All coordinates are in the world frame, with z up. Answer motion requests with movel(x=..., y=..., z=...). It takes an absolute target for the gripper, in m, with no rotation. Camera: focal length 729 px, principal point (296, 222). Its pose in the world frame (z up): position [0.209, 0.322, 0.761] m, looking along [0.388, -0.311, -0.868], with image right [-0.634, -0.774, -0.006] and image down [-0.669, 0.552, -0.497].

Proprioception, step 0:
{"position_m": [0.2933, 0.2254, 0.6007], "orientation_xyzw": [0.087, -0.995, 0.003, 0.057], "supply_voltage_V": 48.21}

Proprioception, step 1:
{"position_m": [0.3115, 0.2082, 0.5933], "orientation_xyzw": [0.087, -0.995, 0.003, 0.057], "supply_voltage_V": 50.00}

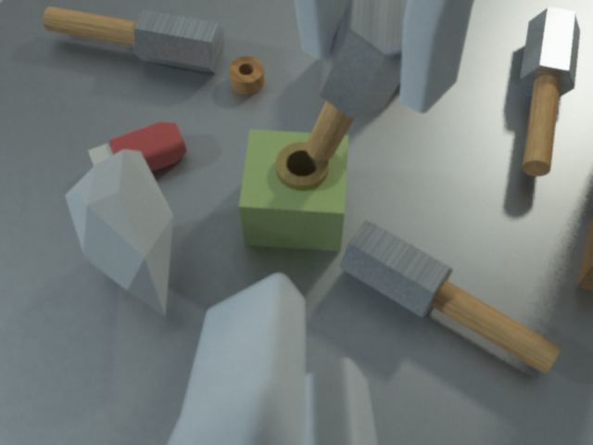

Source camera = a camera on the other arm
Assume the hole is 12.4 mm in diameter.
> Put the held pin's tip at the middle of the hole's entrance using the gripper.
movel(x=0.3125, y=0.2166, z=0.5895)

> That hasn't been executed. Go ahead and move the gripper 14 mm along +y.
movel(x=0.3115, y=0.2222, z=0.5933)
